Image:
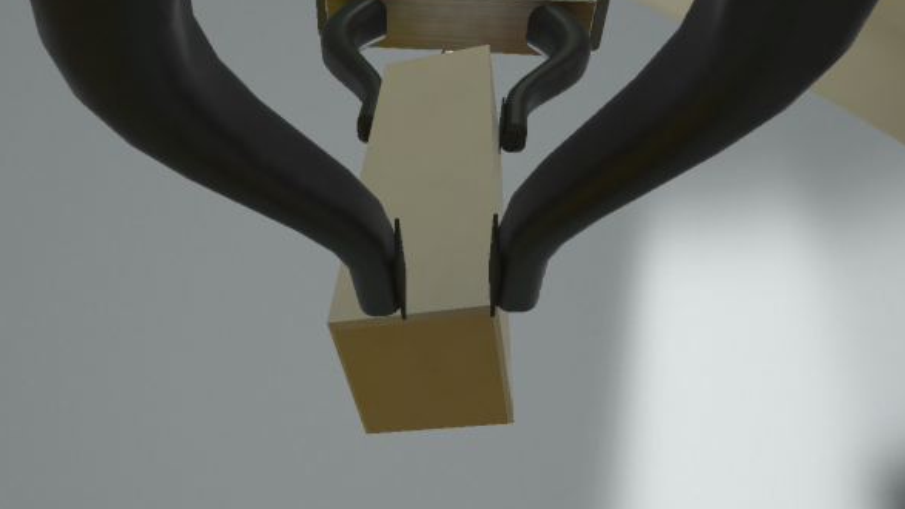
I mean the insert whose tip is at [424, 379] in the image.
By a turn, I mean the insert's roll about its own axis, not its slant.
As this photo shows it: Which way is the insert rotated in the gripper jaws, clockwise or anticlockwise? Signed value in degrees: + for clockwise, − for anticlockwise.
-13

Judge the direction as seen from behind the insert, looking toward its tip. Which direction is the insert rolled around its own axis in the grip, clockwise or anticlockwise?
Clockwise

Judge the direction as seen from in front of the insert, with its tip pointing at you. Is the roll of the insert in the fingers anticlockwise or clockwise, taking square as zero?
Anticlockwise
